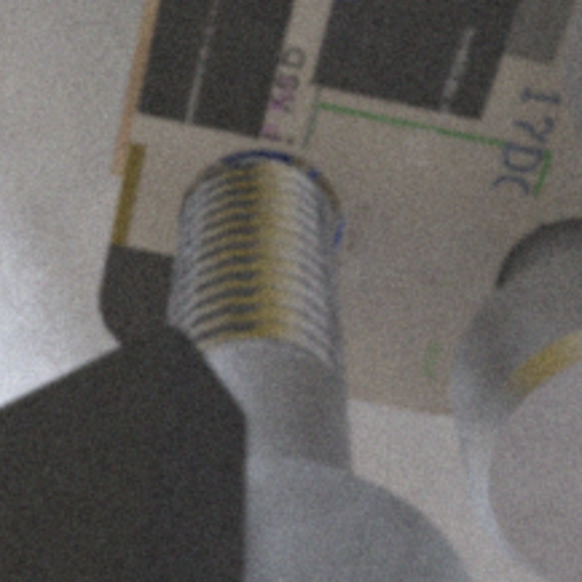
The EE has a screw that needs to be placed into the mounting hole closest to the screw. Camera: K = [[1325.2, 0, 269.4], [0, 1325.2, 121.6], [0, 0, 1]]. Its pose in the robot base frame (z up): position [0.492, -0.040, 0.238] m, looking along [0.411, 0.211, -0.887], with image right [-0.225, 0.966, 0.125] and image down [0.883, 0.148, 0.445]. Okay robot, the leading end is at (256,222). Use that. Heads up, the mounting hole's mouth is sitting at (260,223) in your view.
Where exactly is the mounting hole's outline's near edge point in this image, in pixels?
(262,149)

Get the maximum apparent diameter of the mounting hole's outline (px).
164 px

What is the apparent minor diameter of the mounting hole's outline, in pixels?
143 px

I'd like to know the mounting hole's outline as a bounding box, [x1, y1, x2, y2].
[178, 149, 342, 293]

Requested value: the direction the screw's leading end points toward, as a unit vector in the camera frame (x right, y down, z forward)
[0.00, -0.43, 0.90]

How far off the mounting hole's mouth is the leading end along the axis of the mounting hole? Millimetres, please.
0.2 mm

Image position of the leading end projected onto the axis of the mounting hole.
(260,224)

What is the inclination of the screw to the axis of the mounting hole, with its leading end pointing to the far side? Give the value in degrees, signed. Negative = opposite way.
-0.4

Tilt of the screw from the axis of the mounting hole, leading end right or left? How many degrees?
Left, 0.3°

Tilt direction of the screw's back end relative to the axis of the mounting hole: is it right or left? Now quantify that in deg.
Right, 0.3°

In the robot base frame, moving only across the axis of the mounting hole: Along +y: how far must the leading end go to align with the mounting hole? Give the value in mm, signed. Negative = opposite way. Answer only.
0.6

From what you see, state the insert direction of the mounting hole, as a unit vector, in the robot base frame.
[0.00, 0.13, -0.99]

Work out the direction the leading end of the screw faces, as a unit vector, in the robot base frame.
[-0.01, 0.13, -0.99]

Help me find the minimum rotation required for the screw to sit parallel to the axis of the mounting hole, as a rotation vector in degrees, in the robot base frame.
[0, 0, 0]
